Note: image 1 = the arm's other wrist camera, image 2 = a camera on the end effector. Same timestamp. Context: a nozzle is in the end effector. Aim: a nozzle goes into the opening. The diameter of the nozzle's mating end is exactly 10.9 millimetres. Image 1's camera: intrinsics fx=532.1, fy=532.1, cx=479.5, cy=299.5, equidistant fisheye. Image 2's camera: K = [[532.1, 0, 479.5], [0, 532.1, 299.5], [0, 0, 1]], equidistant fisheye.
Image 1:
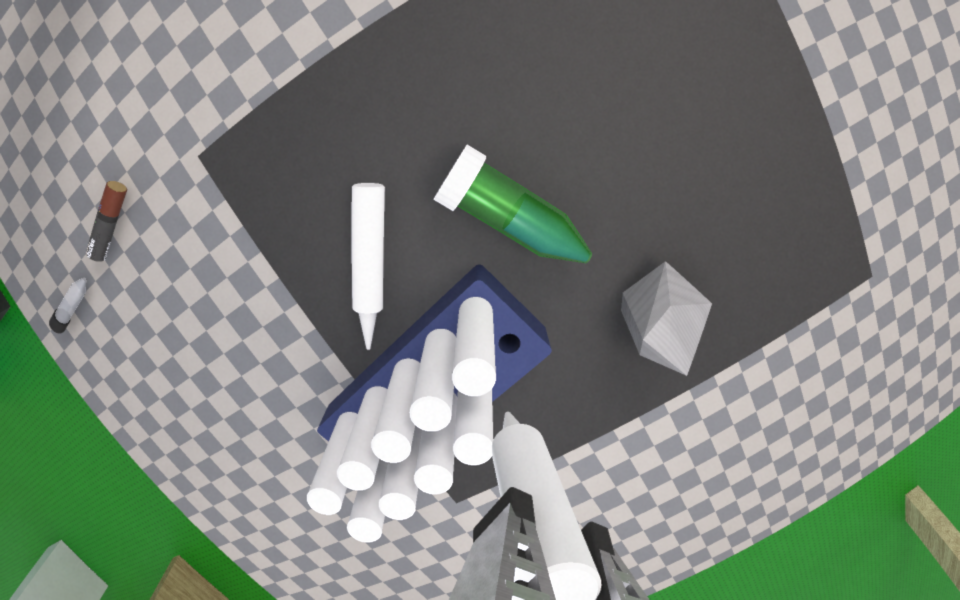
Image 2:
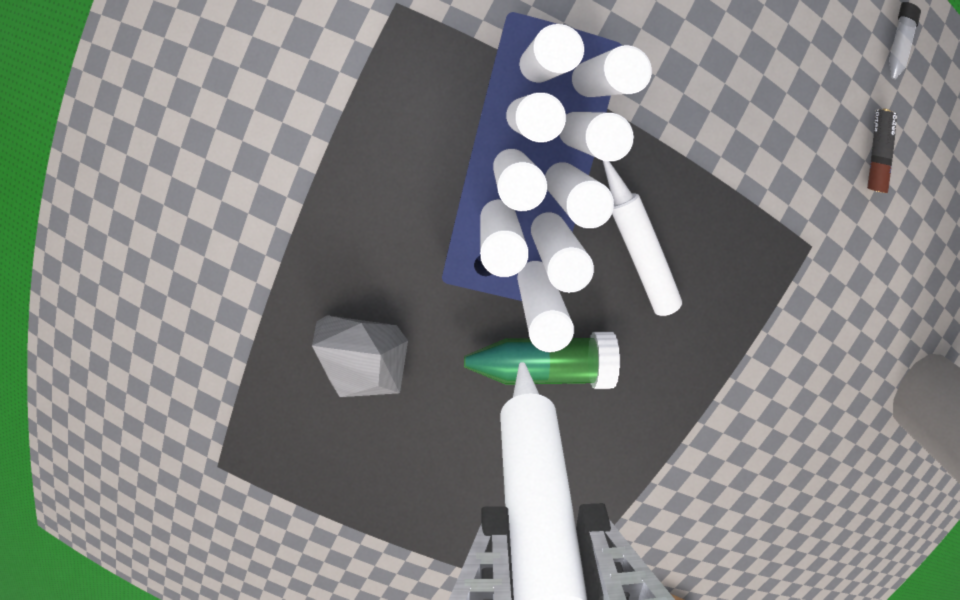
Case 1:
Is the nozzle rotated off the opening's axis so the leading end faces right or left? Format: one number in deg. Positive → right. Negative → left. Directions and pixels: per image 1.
-6

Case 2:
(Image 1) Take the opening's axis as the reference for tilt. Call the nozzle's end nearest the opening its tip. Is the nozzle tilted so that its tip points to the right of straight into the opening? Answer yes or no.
no

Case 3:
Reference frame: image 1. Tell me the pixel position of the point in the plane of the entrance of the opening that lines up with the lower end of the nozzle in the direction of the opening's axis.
(500, 318)

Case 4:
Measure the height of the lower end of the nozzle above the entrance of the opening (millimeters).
86.6 mm

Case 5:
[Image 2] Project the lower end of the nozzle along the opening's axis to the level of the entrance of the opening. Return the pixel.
(509, 283)

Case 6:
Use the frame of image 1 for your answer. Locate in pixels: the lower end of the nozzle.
(507, 414)

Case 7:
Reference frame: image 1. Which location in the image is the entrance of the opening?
(509, 343)

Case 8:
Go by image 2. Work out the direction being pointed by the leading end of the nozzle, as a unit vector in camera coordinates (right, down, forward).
[-0.01, -0.50, 0.87]

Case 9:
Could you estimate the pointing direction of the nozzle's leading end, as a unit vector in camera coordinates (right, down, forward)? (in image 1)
[-0.08, -0.22, 0.97]

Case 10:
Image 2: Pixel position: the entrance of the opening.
(485, 265)

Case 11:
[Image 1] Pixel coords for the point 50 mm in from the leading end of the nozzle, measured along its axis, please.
(531, 490)

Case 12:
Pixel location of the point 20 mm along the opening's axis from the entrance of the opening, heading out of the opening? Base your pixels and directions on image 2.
(486, 277)

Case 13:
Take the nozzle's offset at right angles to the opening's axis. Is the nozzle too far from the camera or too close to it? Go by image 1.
Too close to the camera, by 14.3 mm.

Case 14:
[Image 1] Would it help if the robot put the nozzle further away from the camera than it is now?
Yes

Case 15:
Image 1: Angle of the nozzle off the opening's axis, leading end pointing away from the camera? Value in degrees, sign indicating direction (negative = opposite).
+8

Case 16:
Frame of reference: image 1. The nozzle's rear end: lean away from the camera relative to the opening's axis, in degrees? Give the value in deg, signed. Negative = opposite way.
-8

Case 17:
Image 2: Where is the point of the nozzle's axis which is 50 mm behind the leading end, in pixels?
(535, 477)

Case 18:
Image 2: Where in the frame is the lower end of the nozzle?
(522, 364)

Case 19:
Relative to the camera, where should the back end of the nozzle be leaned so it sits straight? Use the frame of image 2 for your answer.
Toward the camera

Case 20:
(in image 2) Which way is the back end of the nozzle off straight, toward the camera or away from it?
Away from the camera, by 10°.
